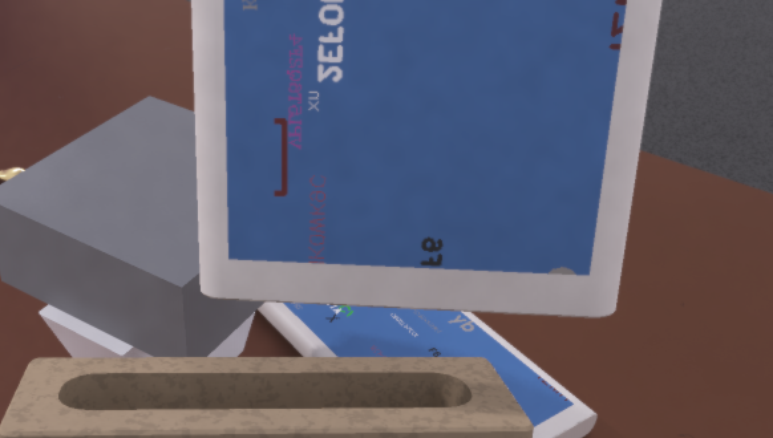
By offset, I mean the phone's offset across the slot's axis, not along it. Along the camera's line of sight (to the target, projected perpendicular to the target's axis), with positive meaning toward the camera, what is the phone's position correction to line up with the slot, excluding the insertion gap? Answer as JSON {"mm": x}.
{"mm": 1.4}
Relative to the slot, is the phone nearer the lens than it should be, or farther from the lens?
Farther
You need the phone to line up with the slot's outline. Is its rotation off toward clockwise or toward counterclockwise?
It's off toward clockwise.
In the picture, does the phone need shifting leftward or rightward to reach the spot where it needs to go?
It needs shifting leftward.
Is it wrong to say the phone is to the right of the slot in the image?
No
